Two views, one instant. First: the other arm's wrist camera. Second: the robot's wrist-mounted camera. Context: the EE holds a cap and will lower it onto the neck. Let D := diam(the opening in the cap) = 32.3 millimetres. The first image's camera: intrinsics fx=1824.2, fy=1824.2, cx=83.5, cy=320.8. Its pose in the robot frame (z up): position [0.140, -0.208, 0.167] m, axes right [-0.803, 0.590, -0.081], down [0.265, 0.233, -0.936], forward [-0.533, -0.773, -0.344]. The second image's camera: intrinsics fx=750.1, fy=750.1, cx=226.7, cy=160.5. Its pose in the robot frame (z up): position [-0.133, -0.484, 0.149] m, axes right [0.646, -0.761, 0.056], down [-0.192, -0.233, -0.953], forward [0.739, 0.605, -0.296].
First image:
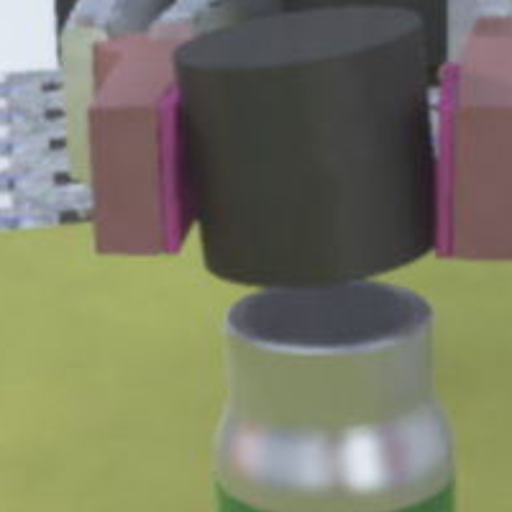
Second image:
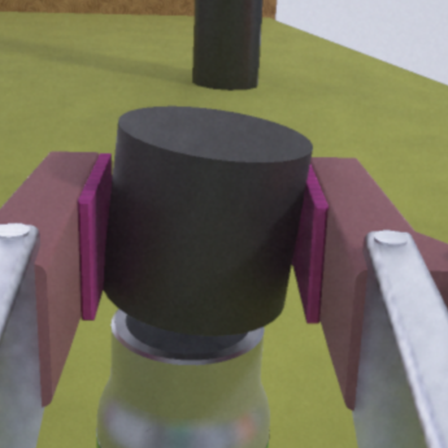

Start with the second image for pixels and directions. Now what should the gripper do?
Swing the cap's back end 4.9 degrees left, pivoting on its bottom. Shift the cap 0.8 mm left and 3.6 mm away from the camera. Then slide it straight on.
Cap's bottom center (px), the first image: (322, 247)
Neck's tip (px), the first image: (328, 311)
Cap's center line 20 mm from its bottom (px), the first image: (305, 115)
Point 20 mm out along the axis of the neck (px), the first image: (323, 180)
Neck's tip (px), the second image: (188, 319)
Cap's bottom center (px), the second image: (194, 288)
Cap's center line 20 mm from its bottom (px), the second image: (207, 191)
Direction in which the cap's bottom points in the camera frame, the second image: [-0.14, 0.95, 0.29]
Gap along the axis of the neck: 8.8 mm
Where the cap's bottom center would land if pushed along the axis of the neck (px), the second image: (192, 329)
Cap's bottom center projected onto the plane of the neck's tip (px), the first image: (324, 303)
